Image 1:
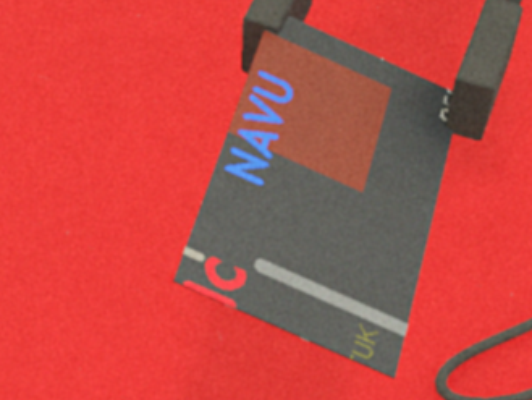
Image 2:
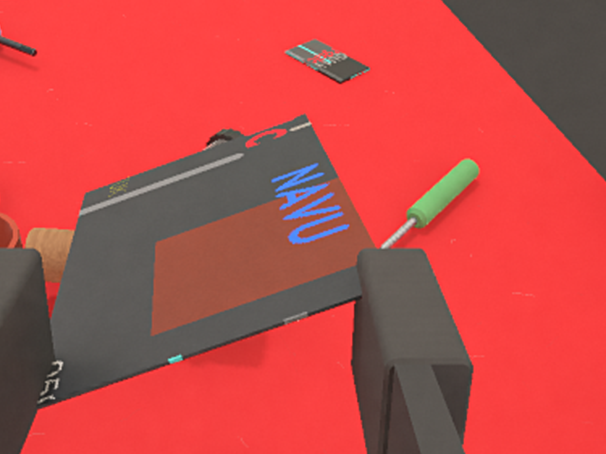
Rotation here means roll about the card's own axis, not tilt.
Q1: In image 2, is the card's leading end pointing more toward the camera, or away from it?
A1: Away
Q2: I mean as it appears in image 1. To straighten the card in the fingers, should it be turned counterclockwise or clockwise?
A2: Counterclockwise
